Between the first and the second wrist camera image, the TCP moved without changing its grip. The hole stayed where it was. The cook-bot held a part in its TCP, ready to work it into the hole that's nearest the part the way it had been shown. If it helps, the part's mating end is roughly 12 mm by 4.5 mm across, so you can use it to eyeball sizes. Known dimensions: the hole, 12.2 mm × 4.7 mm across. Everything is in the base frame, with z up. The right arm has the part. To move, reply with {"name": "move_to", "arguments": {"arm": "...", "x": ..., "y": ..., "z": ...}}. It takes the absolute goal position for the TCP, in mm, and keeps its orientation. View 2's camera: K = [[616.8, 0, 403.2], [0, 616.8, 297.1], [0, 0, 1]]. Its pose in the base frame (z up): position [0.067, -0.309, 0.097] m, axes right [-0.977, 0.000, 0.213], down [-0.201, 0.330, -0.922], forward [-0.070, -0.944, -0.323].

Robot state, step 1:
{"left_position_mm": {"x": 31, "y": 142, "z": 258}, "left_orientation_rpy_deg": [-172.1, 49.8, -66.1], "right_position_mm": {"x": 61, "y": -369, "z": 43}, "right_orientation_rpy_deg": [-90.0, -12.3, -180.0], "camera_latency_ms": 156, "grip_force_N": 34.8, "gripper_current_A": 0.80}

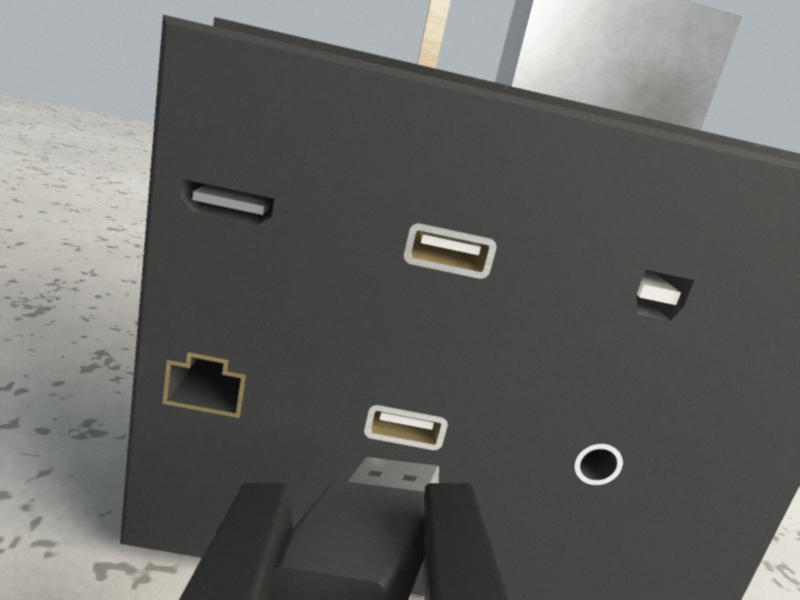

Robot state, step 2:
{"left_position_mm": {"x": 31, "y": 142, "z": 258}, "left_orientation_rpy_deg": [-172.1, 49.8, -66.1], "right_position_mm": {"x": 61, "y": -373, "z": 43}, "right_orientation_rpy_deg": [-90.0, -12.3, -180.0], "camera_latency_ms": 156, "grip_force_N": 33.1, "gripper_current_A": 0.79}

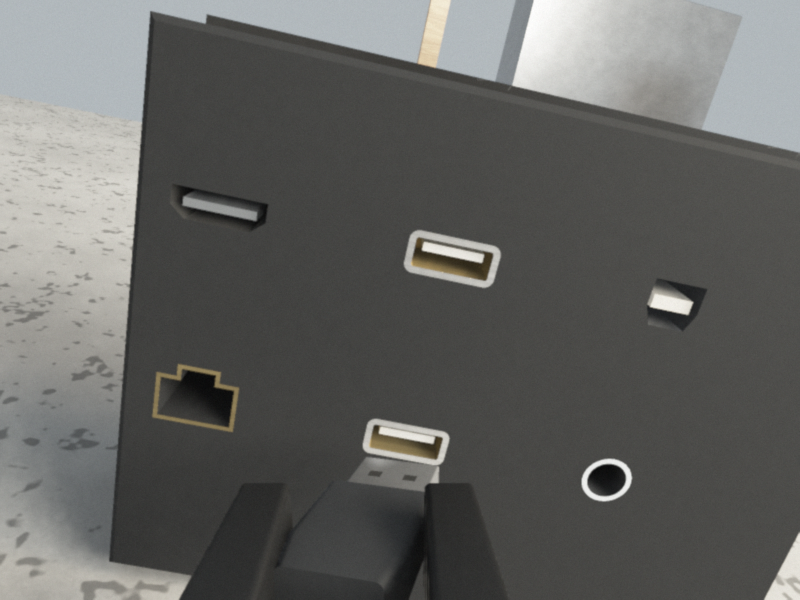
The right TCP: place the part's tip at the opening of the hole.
{"name": "move_to", "arguments": {"arm": "right", "x": 60, "y": -383, "z": 43}}
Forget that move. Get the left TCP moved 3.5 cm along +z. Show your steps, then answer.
Now at {"x": 31, "y": 142, "z": 258}
Move by {"x": 0, "y": 0, "z": 35}
x: 31 + 0 = 31
y: 142 + 0 = 142
z: 258 + 35 = 293
So: {"name": "move_to", "arguments": {"arm": "left", "x": 31, "y": 142, "z": 293}}
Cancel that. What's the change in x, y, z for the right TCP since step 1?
{"x": 0, "y": -4, "z": 0}
